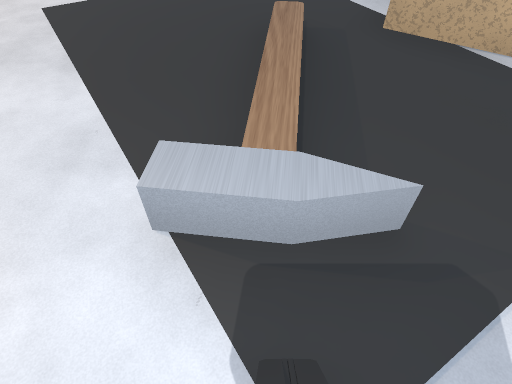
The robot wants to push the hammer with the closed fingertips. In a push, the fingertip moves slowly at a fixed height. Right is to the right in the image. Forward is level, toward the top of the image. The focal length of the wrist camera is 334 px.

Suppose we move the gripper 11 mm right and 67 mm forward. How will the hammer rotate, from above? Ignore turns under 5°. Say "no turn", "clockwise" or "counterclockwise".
counterclockwise

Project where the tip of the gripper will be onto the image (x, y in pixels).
(304, 191)

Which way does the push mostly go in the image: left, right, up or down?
up

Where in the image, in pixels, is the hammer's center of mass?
(258, 174)

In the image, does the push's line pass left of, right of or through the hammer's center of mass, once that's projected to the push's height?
Right of it

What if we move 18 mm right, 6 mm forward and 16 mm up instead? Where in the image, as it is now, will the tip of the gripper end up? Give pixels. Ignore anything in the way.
(356, 322)

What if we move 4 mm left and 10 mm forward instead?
(272, 327)

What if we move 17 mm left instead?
(226, 363)
